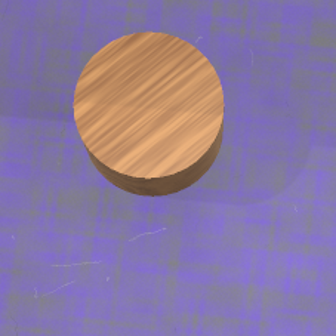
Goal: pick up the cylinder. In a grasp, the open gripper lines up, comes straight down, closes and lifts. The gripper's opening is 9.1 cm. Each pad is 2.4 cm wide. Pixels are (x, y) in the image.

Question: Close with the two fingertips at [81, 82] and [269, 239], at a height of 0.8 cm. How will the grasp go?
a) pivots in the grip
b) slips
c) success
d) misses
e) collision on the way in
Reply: c
